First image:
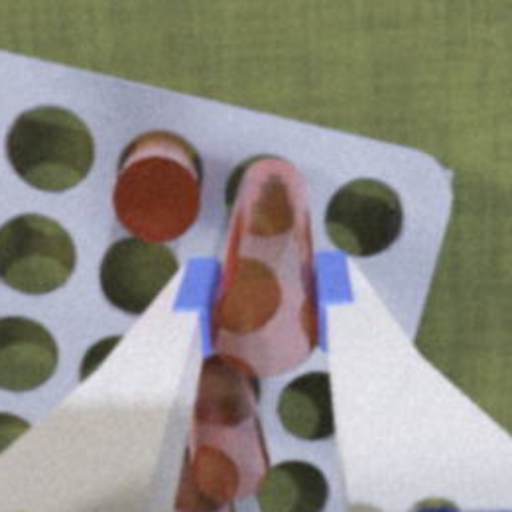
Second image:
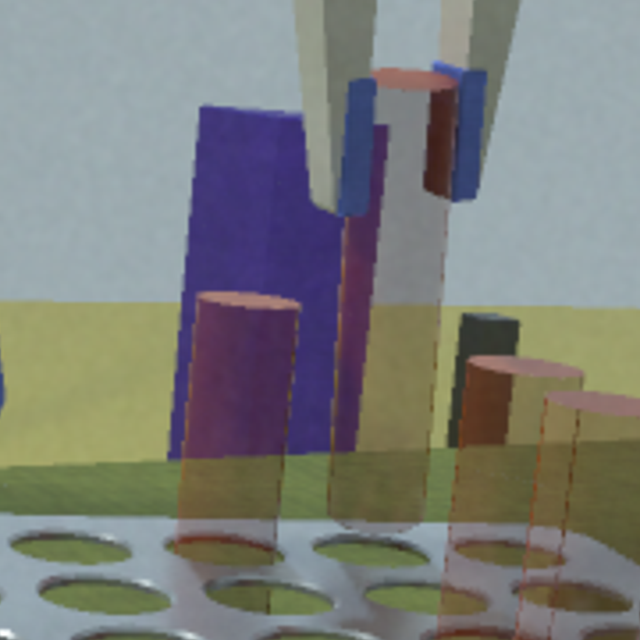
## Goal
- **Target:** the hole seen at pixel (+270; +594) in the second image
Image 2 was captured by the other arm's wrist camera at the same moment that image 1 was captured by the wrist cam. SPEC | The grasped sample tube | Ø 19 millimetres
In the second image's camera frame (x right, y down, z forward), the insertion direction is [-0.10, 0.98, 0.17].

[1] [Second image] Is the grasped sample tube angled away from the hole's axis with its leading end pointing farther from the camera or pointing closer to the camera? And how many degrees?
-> farther, 11°
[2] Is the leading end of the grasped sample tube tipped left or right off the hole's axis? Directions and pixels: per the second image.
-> right
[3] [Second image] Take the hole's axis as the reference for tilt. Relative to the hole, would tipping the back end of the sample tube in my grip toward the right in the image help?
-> Yes
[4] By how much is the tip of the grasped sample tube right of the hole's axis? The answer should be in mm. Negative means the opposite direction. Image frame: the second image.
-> 17.6
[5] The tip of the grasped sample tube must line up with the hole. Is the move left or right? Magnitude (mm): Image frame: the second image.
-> left, 17.6 mm
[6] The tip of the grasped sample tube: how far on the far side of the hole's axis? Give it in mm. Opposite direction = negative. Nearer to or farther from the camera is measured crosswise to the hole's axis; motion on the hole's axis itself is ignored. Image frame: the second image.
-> 40.7
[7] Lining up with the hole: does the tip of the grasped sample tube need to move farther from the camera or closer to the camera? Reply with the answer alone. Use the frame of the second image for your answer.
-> closer
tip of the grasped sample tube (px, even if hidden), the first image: (273, 192)
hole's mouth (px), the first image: (140, 277)
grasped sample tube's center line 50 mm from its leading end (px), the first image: (269, 256)
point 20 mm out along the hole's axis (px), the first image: (136, 295)
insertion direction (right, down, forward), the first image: [-0.12, -0.26, 0.96]
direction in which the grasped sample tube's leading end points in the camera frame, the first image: [0.02, -0.39, 0.92]
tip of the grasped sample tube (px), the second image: (375, 516)
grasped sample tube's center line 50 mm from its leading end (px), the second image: (392, 270)
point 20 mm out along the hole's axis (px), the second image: (281, 483)
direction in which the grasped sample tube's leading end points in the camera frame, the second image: [-0.06, 0.93, 0.35]
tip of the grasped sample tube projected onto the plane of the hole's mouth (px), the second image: (371, 546)
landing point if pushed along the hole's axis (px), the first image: (270, 189)
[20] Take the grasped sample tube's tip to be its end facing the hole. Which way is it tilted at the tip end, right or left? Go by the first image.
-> right
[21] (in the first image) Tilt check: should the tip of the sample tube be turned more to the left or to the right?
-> left
